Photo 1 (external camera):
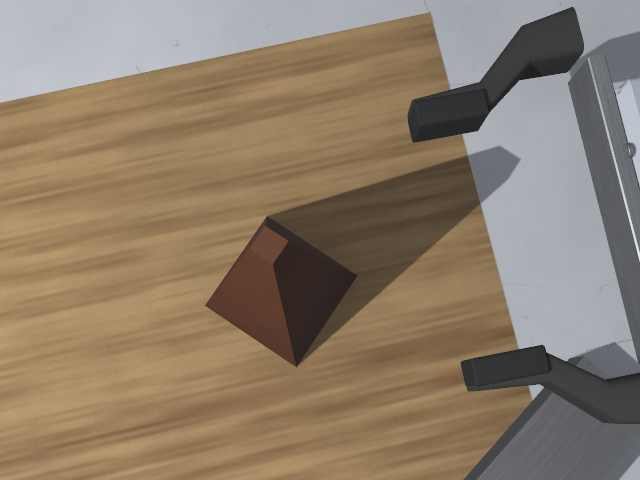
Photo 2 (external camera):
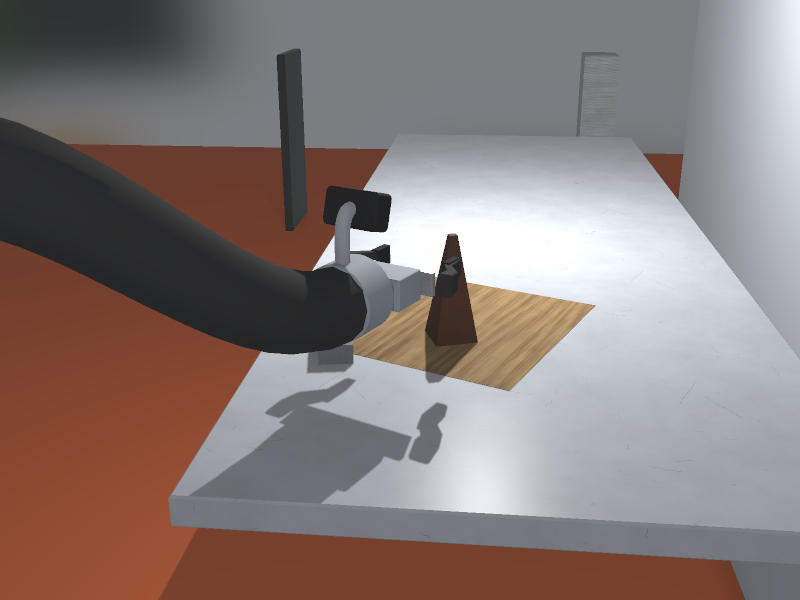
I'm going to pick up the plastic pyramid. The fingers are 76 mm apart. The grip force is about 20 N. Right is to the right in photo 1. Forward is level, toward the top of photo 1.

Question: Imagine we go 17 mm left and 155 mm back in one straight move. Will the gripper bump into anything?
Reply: No.
